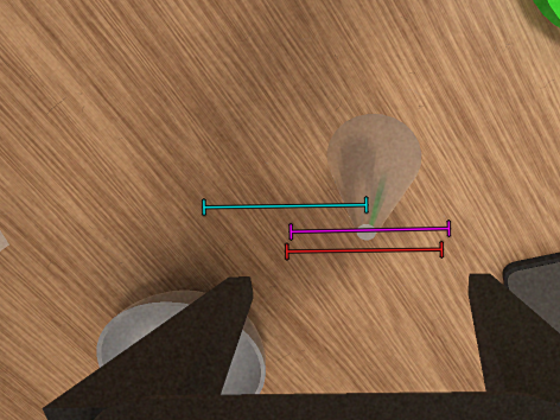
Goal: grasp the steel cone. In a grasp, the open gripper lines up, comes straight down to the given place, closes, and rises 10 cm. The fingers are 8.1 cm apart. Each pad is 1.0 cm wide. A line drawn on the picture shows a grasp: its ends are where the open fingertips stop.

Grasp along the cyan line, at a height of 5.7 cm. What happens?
A finger hits the steel cone on the way in.
